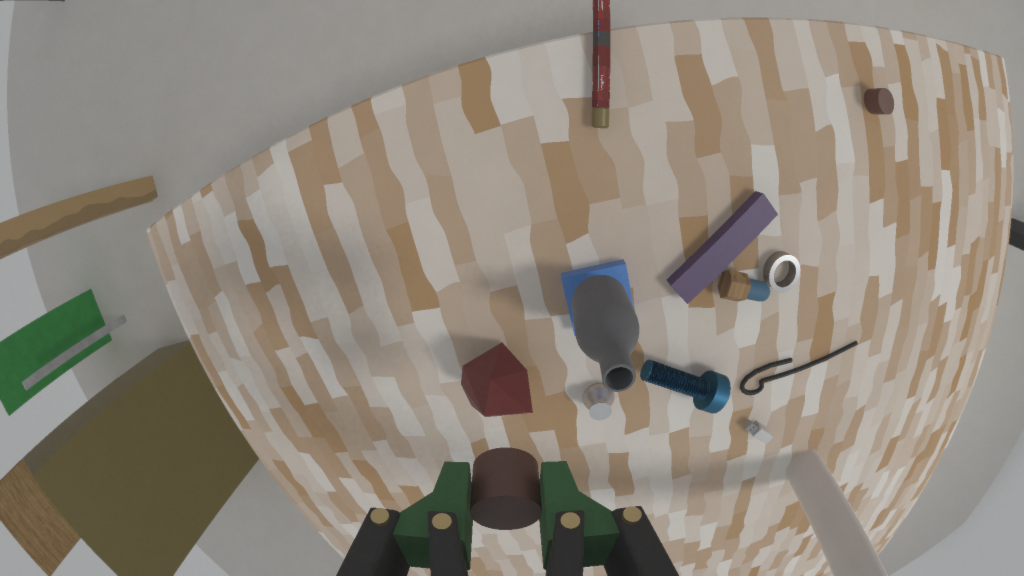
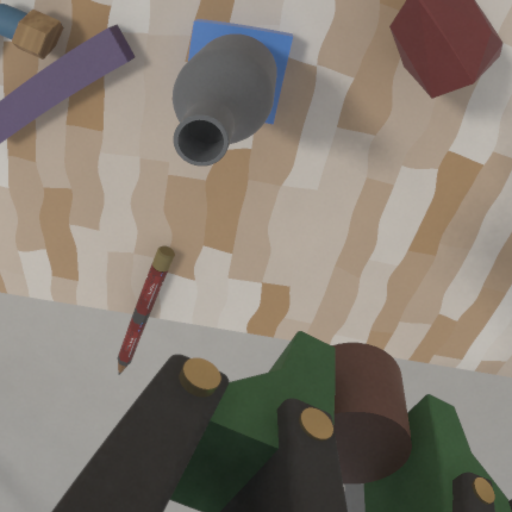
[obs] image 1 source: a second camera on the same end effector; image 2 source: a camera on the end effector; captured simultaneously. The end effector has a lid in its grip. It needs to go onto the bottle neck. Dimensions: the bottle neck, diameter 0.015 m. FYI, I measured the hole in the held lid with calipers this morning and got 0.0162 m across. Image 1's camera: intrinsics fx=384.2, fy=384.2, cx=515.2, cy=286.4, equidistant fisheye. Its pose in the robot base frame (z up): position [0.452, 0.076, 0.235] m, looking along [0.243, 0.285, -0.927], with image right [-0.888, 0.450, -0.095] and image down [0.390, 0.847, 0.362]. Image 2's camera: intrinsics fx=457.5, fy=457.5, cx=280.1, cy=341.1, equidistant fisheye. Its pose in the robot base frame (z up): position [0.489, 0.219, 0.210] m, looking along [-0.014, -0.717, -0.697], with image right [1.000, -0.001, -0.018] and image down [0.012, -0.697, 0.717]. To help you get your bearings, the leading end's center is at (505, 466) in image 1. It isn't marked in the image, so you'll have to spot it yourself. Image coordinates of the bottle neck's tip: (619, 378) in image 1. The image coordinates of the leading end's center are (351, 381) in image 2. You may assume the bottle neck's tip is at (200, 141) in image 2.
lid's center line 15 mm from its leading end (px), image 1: (505, 508)
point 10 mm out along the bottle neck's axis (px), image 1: (622, 392)
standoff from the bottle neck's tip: 59.1 mm
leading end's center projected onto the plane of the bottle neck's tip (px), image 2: (331, 221)
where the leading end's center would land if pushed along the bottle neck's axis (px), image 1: (521, 363)

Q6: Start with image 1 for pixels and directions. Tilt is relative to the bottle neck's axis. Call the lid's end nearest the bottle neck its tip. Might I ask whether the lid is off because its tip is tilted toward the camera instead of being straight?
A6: Yes

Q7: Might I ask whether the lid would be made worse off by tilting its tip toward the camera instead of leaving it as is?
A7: Yes

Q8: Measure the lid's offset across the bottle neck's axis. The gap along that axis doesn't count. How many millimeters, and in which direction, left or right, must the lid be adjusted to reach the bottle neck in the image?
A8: 41.9 mm, right

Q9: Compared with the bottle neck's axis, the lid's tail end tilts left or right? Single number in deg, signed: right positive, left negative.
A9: 6.3

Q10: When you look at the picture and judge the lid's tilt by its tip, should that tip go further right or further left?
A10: The tip should go further right.

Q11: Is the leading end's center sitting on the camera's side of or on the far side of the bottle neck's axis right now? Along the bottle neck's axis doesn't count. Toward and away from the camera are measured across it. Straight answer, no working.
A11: camera's side

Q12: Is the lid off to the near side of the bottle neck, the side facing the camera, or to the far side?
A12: near

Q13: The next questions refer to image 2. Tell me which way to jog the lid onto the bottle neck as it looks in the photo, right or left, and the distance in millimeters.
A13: Left, 37.8 millimeters
